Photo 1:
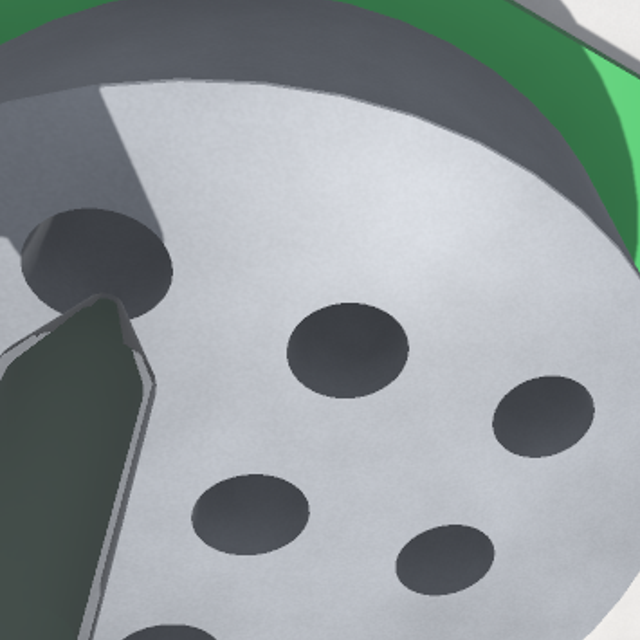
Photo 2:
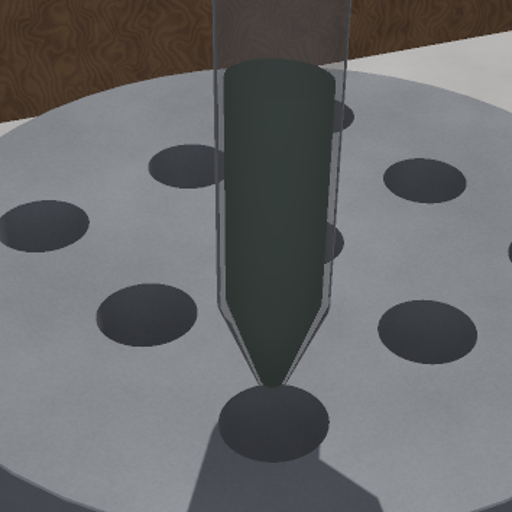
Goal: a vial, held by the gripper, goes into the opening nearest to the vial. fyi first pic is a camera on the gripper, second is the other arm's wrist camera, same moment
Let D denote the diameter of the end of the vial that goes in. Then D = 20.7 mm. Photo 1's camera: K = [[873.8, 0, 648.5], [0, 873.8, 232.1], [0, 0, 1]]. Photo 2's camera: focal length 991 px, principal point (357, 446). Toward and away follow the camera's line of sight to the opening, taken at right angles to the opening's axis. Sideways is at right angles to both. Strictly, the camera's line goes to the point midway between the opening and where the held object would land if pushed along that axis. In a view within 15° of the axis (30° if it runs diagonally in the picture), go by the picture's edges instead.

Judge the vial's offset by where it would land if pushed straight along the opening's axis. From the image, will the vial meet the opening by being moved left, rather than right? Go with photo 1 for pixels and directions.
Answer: Yes
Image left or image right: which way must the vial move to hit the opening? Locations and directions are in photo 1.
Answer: Image left
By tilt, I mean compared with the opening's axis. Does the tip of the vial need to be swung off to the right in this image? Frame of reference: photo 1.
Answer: Yes.
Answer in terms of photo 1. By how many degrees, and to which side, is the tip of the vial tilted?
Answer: 3° to the left
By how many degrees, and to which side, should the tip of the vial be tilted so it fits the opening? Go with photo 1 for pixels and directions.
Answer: 3° to the right
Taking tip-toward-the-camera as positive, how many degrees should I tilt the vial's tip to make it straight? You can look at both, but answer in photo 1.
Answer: -5 degrees
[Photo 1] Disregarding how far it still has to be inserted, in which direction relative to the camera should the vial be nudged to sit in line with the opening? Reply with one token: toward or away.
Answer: toward
